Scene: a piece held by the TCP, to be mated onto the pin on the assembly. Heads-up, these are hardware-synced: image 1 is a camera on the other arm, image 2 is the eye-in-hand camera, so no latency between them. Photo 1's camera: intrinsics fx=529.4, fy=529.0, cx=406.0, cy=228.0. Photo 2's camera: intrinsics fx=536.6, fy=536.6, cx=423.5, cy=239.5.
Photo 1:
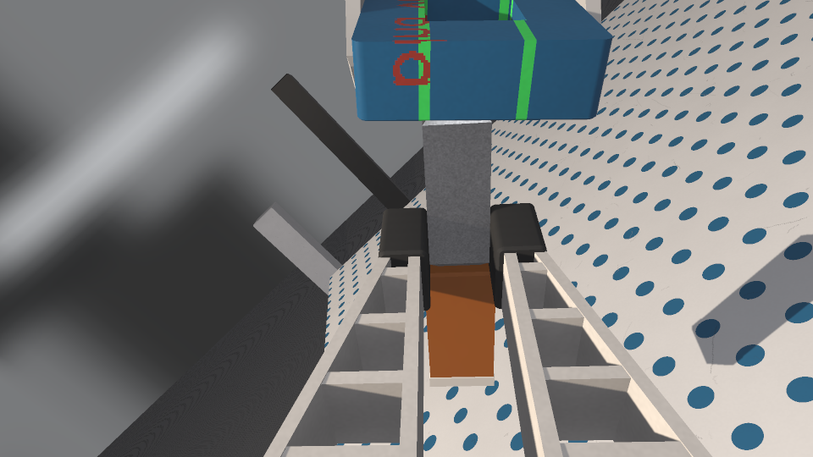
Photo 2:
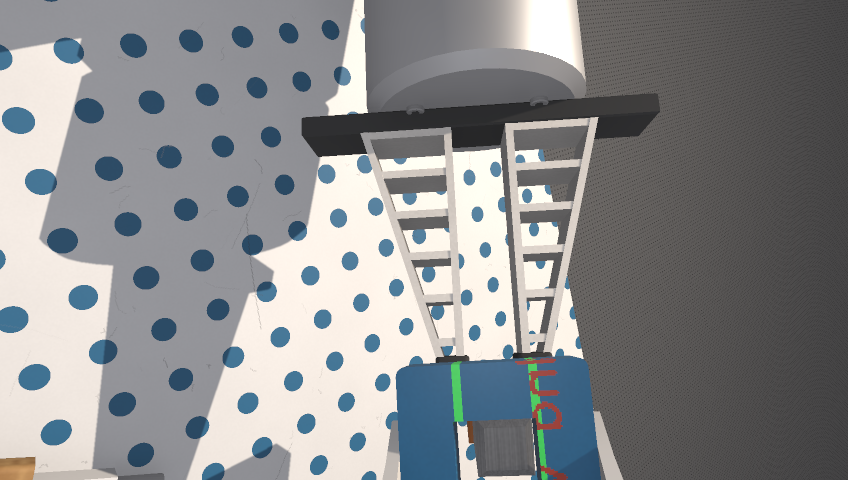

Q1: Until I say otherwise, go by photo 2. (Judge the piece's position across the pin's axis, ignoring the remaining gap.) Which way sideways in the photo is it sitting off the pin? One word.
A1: left
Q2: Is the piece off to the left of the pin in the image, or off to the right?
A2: It's off to the left.
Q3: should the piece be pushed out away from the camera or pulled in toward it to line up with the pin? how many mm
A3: pushed out away from the camera, 2 mm
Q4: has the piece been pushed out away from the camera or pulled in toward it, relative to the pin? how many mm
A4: pulled in toward the camera, 2 mm
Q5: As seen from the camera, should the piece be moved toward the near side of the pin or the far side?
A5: far
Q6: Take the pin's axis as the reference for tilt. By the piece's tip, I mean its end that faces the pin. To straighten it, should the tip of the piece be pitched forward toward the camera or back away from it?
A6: The tip should be pitched forward toward the camera.
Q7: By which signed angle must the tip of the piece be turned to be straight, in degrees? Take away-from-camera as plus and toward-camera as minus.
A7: -4°
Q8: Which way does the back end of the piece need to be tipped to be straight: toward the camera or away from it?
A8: The back end needs to be tipped away from the camera.
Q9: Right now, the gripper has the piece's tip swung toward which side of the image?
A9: Right
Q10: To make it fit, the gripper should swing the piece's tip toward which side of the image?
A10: Left
